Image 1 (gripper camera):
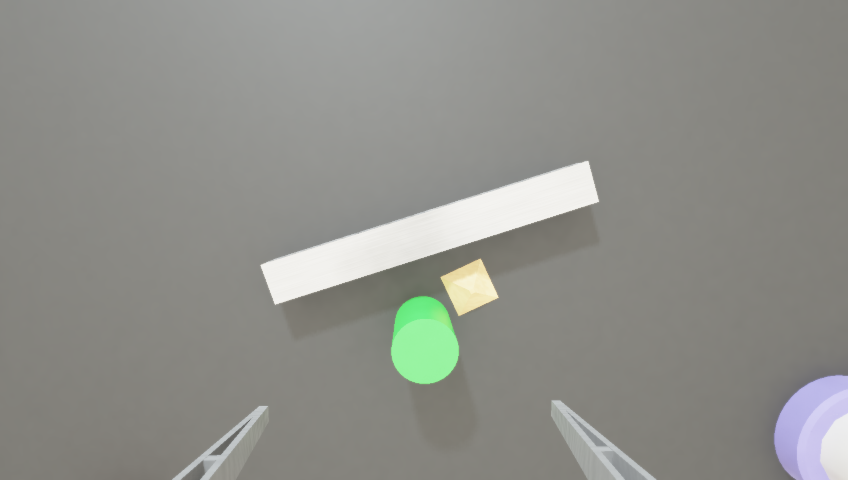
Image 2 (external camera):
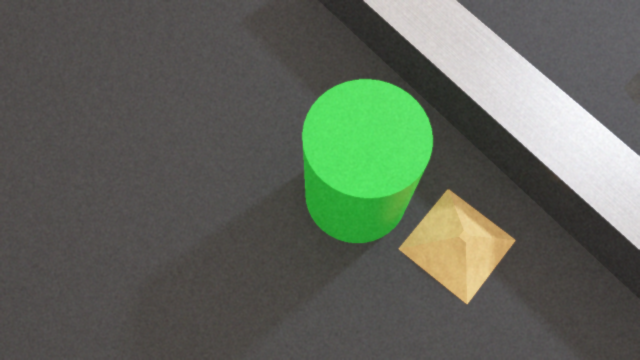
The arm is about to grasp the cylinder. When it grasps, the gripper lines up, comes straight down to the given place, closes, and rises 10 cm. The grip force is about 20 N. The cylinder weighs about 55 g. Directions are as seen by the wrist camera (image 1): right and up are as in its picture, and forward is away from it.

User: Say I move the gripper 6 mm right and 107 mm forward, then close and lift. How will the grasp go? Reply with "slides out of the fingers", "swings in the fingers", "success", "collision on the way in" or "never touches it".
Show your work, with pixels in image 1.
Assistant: Open fingertips: [347, 335] and [504, 333]
Their height above the table: 33 mm
Way in: clear.
The fingers overlap it by 19 mm from their tips.
Width at the pads: 38 mm
Once gripped, the pads press on it head-on.
Weight: about 55 g
Center of mass: [423, 335], 3 mm horizontally from the middle of where it's gripped
The pads can hold that.
Answer: success

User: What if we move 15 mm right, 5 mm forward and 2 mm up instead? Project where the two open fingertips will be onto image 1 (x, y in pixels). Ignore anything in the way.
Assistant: [317, 401] and [588, 396]

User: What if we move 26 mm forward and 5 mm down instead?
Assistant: [293, 397] and [531, 393]
